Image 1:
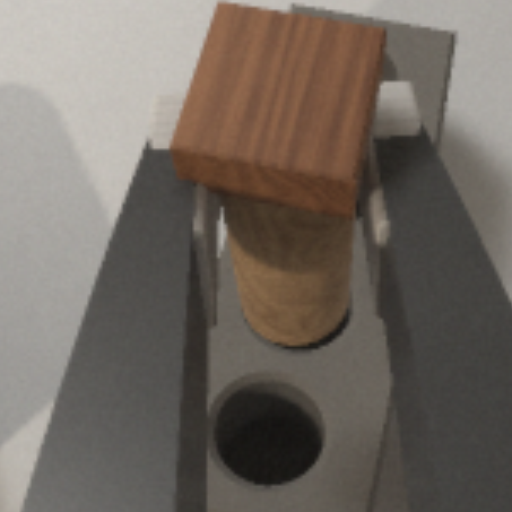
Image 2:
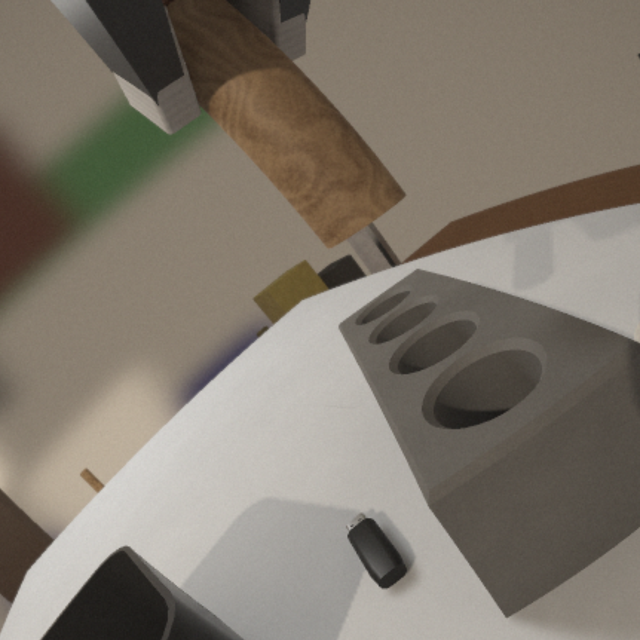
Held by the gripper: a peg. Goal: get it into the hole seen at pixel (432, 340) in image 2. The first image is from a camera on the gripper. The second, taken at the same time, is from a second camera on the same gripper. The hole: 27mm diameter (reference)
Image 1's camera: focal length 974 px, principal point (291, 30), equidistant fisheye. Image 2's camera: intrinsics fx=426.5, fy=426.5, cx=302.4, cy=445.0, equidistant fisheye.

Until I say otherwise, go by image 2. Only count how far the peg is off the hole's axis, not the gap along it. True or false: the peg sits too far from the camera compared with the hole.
False
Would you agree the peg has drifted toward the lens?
Yes
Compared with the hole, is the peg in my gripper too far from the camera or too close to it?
It's too close to the camera.
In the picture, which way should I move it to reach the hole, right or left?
left
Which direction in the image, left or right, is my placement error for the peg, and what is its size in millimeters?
Right, 3 mm
